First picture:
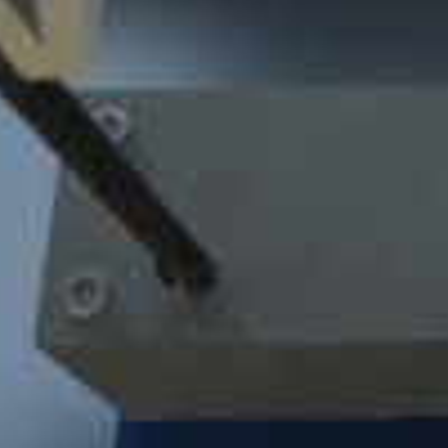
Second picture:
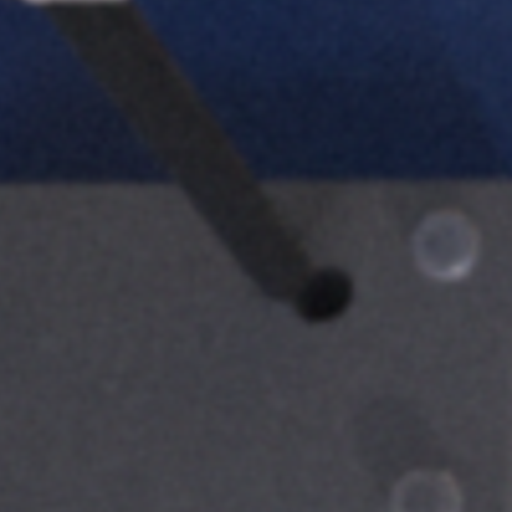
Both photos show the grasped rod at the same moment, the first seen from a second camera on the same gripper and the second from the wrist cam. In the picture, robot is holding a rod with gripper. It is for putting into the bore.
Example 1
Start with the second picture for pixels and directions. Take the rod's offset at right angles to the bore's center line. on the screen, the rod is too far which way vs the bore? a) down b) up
b
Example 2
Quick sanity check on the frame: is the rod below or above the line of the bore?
Above
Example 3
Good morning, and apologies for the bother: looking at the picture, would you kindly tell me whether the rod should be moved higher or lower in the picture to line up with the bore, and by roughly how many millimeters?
Lower, by 1 mm
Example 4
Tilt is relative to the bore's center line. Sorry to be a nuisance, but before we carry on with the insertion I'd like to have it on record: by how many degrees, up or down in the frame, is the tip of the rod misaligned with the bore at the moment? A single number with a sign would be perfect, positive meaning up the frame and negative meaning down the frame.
-2°
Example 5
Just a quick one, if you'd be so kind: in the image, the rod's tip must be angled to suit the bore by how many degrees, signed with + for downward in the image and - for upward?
-2°
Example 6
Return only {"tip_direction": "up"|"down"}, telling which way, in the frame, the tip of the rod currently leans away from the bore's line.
{"tip_direction": "down"}
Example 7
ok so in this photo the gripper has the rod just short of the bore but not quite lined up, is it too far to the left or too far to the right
too far to the left
